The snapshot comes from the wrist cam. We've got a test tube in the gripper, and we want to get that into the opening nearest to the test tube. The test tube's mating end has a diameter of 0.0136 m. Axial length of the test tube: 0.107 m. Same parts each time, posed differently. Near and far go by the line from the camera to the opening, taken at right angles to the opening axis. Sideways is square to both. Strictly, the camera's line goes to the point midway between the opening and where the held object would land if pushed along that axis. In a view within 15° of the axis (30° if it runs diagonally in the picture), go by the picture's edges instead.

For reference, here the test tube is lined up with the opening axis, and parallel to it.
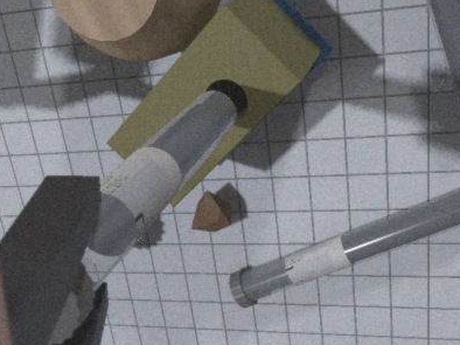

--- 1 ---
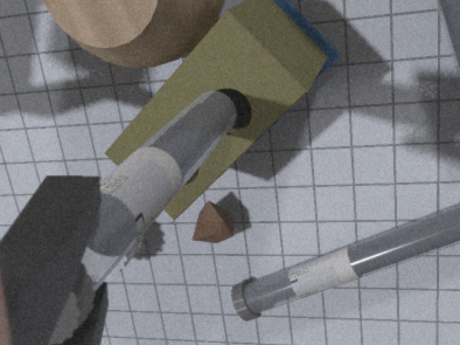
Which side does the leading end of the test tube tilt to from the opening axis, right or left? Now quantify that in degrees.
0°
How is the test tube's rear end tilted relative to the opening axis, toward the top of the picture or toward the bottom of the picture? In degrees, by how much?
0°
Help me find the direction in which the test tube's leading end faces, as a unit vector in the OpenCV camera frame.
[0.27, -0.43, 0.86]

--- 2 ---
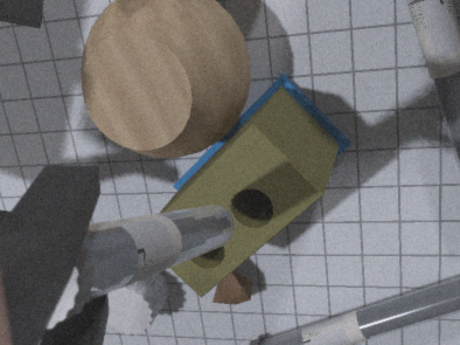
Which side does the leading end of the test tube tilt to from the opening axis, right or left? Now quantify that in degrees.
right, 10°
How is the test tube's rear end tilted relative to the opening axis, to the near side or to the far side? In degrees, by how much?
near side, 19°
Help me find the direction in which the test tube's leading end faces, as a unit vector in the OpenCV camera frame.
[0.27, -0.08, 0.96]

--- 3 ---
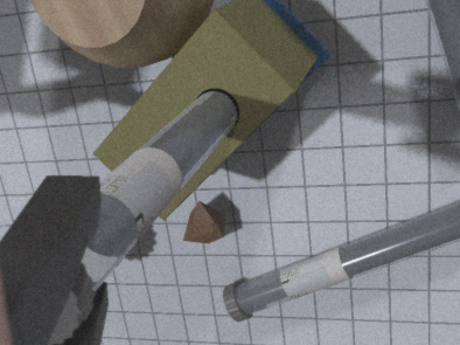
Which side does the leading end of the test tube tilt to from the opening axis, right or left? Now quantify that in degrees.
0°
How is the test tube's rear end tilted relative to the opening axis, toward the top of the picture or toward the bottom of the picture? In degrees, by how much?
0°
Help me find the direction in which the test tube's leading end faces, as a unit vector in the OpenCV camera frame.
[0.27, -0.43, 0.86]
